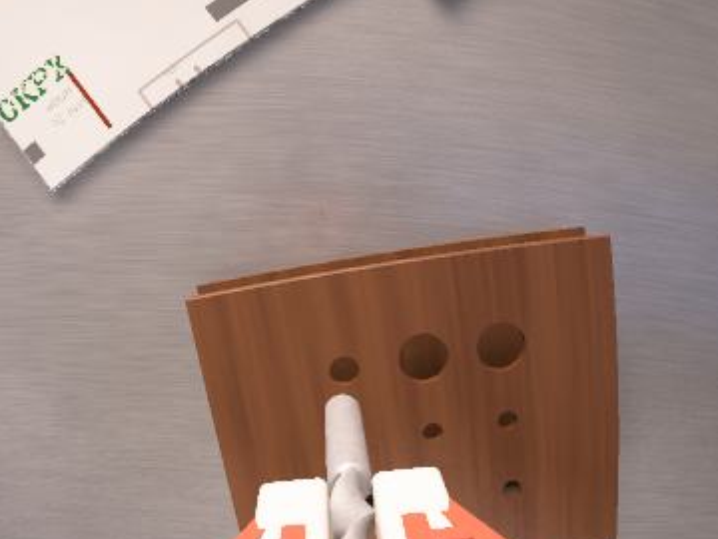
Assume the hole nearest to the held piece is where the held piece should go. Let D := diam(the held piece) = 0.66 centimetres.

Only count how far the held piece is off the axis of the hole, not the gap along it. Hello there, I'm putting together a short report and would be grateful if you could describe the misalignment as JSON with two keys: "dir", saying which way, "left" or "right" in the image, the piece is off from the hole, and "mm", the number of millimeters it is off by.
{"dir": "left", "mm": 1}
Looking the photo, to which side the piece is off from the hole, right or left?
Left
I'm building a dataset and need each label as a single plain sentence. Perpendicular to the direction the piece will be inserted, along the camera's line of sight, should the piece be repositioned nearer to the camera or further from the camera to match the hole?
It should be repositioned further from the camera.
